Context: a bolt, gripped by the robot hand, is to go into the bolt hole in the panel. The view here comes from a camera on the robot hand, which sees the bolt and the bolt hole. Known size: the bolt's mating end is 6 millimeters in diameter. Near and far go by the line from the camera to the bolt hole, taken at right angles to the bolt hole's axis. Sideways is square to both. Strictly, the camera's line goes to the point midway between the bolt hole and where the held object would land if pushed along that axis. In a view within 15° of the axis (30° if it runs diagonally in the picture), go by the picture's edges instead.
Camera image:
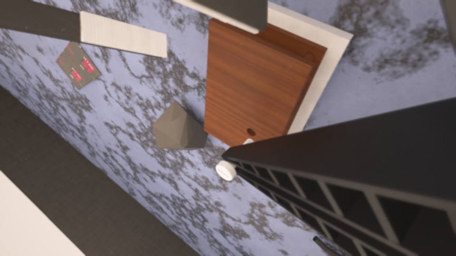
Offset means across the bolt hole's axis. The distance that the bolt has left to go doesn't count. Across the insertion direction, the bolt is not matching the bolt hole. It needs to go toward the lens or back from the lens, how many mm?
Back from the lens, 1.7 mm.
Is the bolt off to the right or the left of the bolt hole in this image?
The right
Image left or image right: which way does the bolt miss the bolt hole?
Image right
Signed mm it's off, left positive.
-3.9 mm
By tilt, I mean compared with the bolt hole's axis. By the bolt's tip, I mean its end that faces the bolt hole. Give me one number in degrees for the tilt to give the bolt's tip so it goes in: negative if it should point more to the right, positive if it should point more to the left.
+2°
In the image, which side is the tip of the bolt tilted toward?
Right
